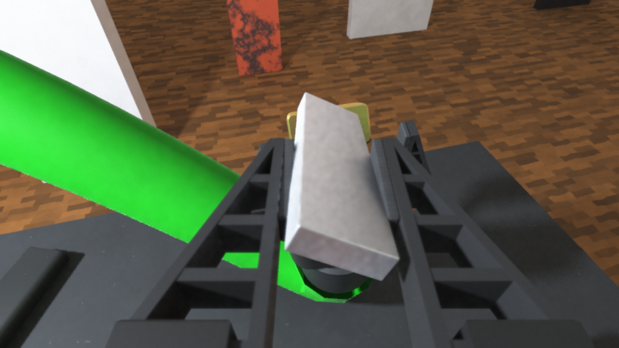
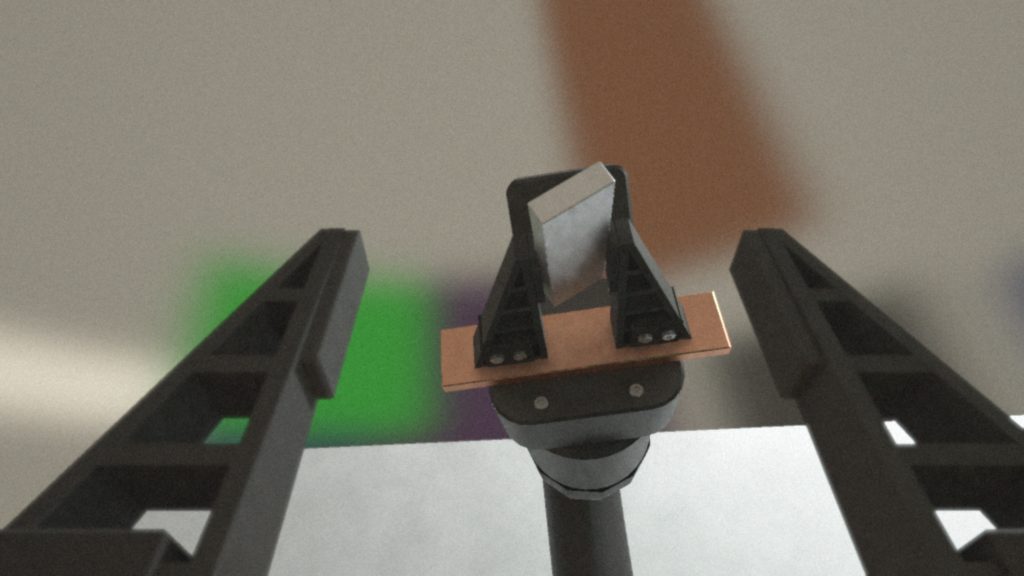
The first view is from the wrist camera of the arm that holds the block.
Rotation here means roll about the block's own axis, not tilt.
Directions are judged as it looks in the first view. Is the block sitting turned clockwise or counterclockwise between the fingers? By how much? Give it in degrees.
24° clockwise
